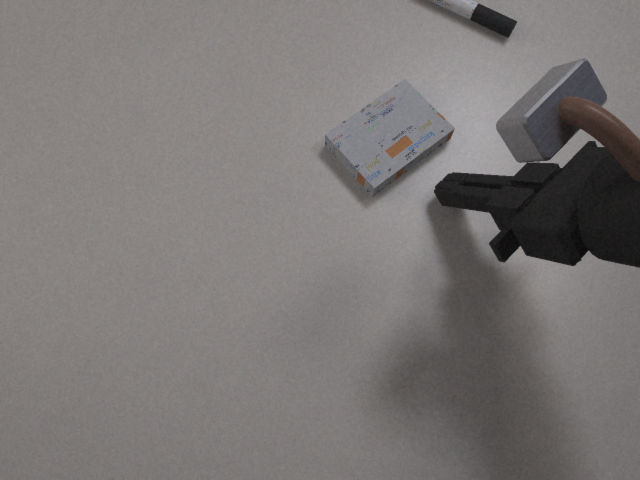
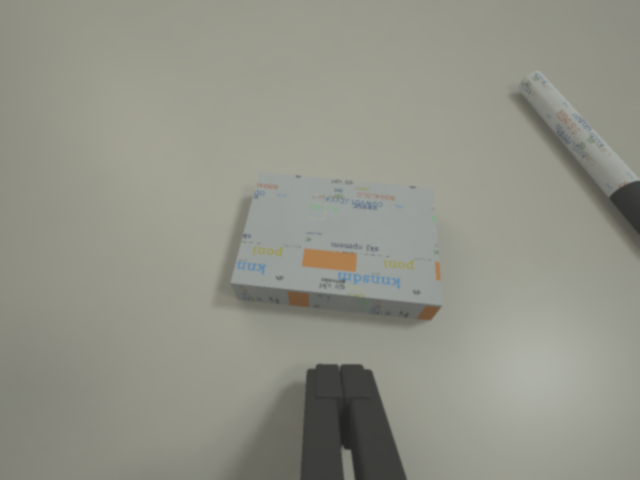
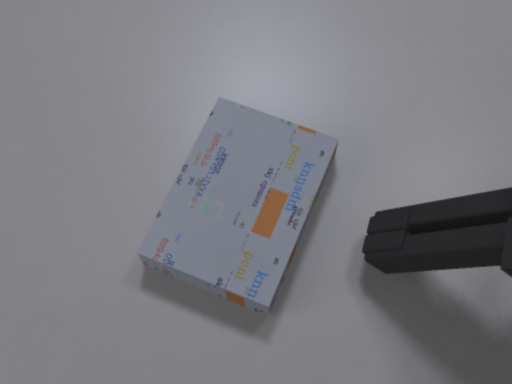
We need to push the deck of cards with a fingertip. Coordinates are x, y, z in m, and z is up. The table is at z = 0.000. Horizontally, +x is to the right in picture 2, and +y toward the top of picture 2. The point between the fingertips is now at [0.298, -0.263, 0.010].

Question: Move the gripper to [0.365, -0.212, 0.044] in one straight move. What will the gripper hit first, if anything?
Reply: Nothing

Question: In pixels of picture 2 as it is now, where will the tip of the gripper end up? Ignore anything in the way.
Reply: [511, 230]
